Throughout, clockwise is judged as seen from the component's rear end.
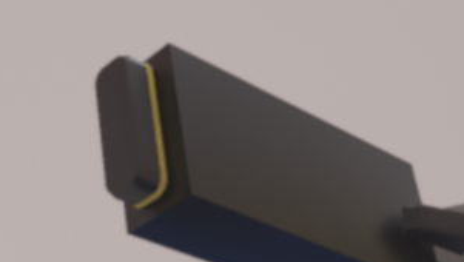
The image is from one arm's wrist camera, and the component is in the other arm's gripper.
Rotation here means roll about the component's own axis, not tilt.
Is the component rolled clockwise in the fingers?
Yes
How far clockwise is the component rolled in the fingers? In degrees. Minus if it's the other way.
18
